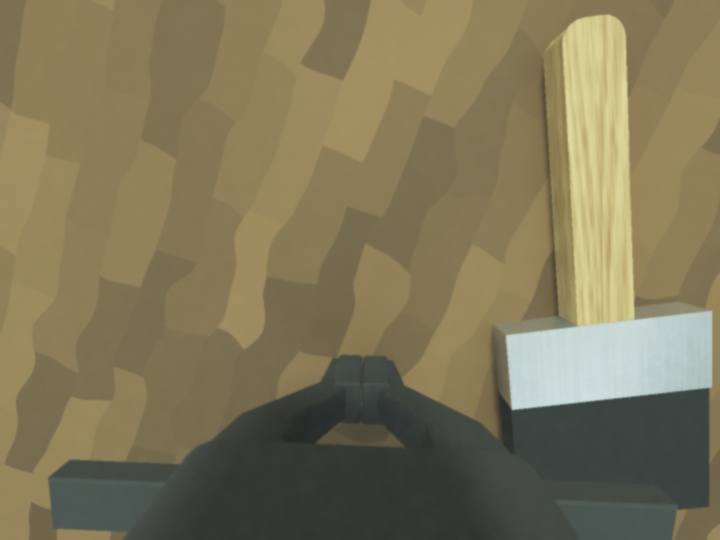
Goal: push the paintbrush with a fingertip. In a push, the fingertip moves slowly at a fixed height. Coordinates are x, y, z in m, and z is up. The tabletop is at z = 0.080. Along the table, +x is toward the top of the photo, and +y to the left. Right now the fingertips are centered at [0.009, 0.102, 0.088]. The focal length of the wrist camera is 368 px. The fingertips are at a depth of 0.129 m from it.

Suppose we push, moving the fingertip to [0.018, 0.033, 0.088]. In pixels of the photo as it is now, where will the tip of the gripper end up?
[564, 350]

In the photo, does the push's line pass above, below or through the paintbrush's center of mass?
Through it

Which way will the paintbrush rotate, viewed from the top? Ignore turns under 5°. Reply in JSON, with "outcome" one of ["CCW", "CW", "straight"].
{"outcome": "straight"}

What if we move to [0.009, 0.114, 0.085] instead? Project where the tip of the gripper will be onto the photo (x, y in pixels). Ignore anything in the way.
[330, 368]
